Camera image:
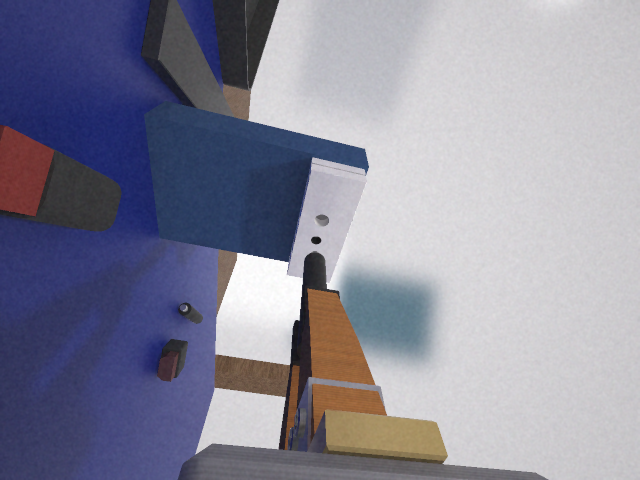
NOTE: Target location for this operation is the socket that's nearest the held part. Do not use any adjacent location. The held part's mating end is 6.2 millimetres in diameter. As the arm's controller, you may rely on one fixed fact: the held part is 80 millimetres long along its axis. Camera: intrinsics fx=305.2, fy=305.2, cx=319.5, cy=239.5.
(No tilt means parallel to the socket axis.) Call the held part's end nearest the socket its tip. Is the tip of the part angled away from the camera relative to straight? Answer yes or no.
yes
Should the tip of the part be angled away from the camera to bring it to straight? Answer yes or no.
no
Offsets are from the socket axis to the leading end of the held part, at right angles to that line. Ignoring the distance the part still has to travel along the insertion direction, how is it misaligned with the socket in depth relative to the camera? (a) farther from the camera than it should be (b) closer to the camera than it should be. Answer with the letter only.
b
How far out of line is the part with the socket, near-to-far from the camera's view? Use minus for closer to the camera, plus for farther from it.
-1 mm
